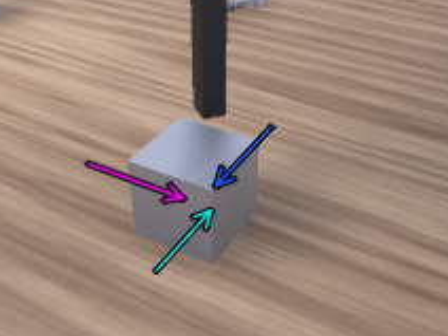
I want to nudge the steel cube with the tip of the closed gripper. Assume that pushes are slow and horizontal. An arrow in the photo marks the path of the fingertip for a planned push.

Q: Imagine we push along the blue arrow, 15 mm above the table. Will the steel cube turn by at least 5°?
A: Yes.
